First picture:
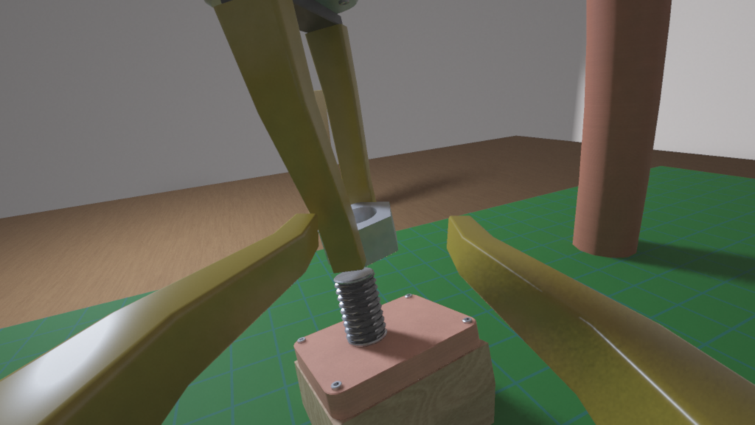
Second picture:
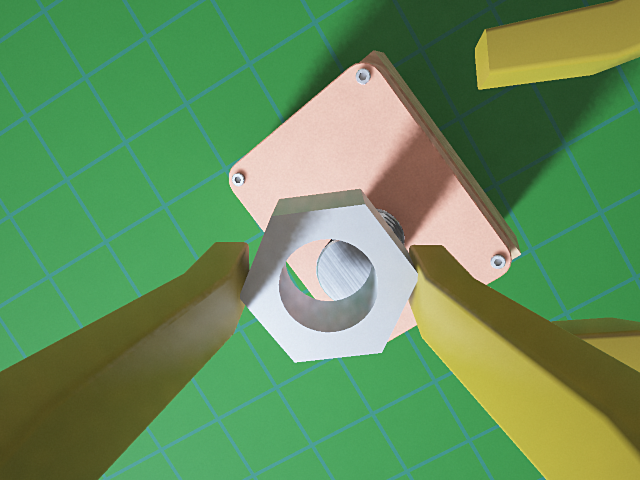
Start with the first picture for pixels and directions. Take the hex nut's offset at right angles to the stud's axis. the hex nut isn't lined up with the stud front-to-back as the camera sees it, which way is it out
back, away from the camera
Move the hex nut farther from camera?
No
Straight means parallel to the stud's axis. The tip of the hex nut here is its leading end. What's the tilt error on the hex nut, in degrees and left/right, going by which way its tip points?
2.9° right
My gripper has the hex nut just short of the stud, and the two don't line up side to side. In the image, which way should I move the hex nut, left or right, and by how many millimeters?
Left, 8.8 mm
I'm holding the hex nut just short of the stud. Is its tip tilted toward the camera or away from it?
Away from the camera.
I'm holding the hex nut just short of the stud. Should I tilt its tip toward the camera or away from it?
Toward the camera.
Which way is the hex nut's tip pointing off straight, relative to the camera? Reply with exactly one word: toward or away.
away
